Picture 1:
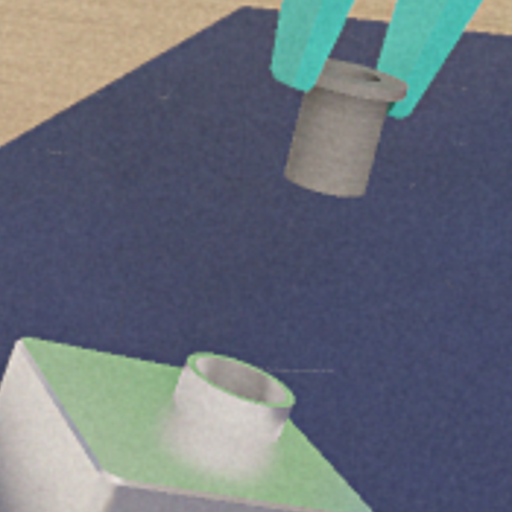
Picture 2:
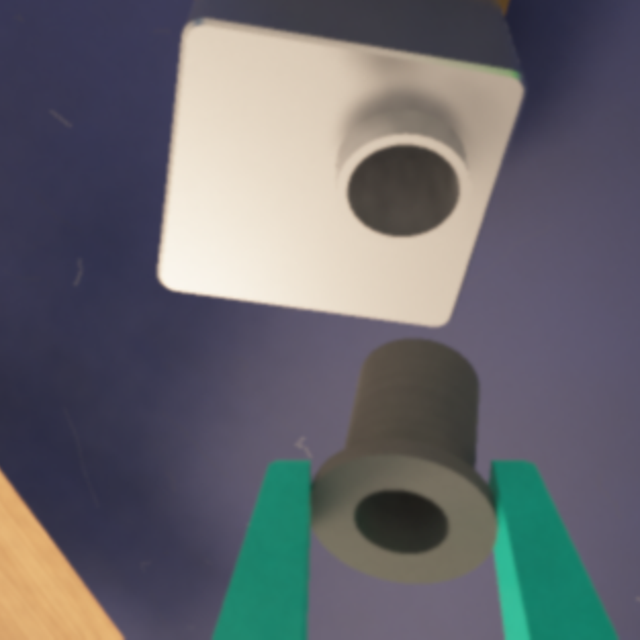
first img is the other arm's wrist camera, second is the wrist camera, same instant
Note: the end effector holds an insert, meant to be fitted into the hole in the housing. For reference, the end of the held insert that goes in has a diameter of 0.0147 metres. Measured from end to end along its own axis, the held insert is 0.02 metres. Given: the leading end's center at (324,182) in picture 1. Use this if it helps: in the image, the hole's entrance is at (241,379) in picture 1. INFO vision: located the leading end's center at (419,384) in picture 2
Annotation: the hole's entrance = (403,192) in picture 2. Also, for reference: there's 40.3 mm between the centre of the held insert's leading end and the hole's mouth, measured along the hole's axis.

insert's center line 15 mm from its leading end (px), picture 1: (345,101)
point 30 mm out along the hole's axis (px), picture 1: (301,234)
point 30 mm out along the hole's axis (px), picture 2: (414,323)
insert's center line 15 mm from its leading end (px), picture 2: (406,482)
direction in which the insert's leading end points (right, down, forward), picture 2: [0.16, -0.50, 0.85]
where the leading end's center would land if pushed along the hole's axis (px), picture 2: (402,194)
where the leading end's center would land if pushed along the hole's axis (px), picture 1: (242,380)
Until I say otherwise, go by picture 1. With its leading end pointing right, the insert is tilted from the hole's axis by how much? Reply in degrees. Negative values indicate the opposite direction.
8
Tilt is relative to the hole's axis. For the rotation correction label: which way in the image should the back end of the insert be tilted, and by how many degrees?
Right, 8°
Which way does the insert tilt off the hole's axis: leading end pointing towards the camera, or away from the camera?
away
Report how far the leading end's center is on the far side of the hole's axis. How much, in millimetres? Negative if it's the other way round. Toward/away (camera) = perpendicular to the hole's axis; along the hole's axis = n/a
-0.4
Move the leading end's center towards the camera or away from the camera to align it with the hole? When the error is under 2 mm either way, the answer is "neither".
neither
